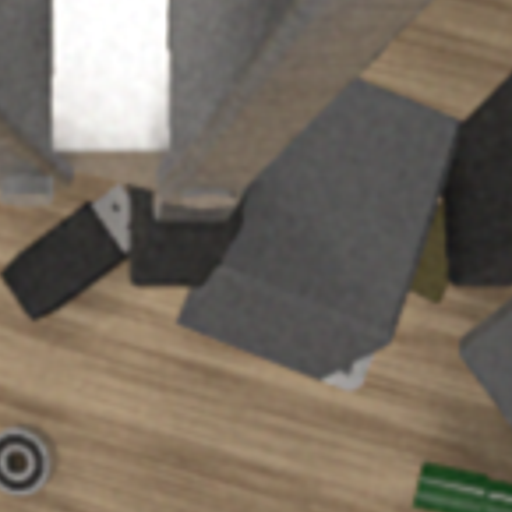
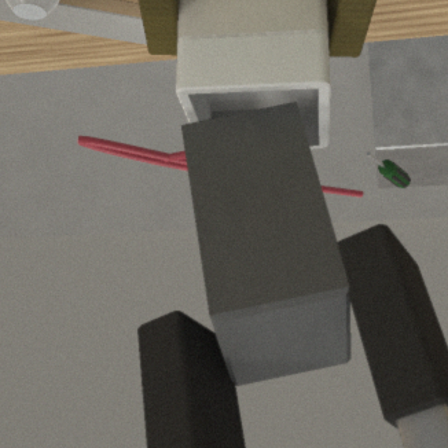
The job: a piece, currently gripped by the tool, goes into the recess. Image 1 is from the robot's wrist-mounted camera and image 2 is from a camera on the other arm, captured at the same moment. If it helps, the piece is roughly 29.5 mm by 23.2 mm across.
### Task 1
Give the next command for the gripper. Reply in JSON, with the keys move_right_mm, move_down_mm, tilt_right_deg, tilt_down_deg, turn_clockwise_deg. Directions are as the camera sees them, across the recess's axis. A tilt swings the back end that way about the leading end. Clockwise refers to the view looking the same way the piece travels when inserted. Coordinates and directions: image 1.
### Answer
{"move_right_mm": 3.7, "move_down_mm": -1.5, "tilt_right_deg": -17, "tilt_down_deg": 13, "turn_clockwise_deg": -1}
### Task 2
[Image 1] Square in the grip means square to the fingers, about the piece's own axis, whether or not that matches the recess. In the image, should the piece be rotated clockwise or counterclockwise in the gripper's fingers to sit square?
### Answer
counterclockwise
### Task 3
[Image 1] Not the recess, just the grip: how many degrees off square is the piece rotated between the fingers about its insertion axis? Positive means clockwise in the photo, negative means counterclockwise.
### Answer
21.8°
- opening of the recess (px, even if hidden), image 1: (308, 252)
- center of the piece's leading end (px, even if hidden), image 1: (280, 263)
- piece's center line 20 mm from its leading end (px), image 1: (306, 234)
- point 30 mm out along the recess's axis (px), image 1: (286, 258)
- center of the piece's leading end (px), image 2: (246, 155)
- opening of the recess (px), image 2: (259, 122)
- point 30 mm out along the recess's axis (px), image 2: (260, 262)
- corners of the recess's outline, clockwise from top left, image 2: (187, 94), (318, 88), (319, 145), (210, 149)
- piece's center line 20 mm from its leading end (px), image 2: (263, 233)
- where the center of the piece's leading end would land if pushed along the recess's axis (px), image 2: (246, 127)
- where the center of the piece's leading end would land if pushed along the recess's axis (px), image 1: (285, 261)
